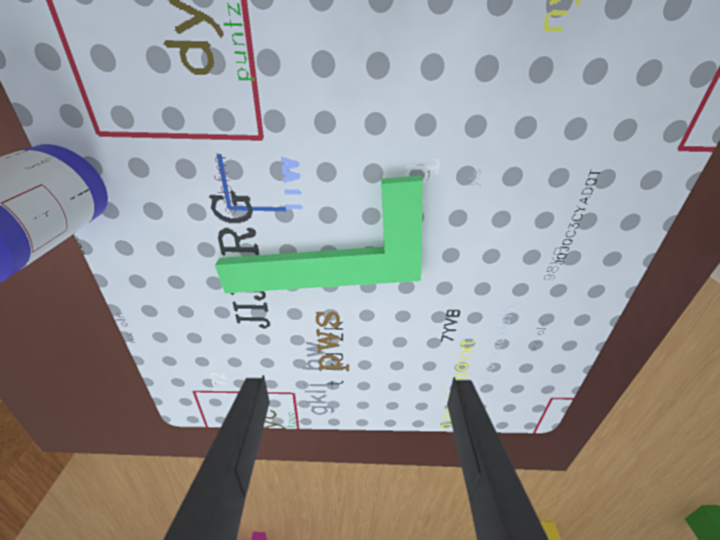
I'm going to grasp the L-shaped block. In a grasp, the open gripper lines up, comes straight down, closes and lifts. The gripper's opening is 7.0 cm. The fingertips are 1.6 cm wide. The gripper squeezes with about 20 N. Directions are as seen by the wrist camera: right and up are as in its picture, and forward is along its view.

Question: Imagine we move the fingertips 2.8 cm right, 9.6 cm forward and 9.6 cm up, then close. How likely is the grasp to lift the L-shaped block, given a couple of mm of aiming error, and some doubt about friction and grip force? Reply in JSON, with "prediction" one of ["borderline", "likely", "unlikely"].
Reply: {"prediction": "likely"}
